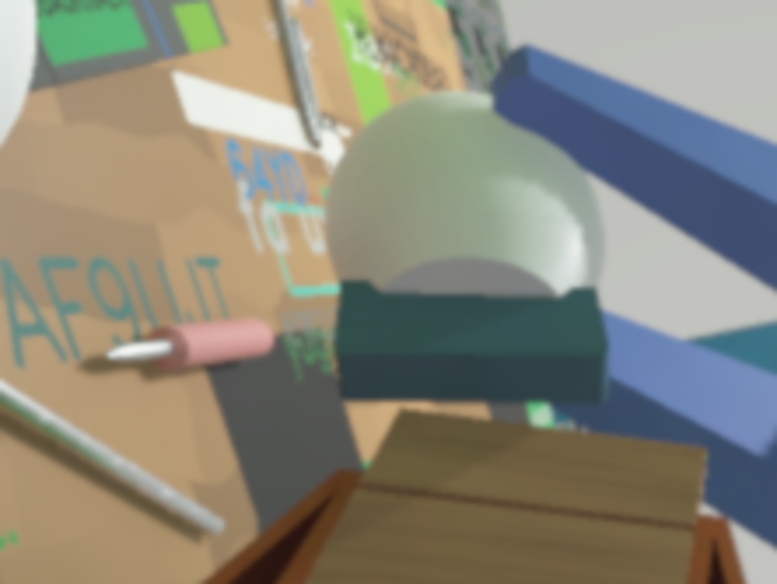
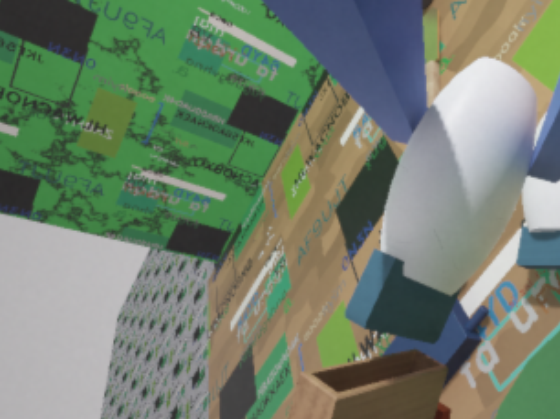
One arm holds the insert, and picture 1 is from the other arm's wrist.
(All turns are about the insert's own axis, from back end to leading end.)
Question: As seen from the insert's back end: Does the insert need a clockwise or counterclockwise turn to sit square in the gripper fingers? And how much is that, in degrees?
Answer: 29 degrees counterclockwise

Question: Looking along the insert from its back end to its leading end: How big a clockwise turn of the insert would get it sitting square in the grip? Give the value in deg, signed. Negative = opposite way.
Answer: -29

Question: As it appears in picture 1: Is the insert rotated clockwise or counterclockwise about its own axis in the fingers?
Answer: Counterclockwise
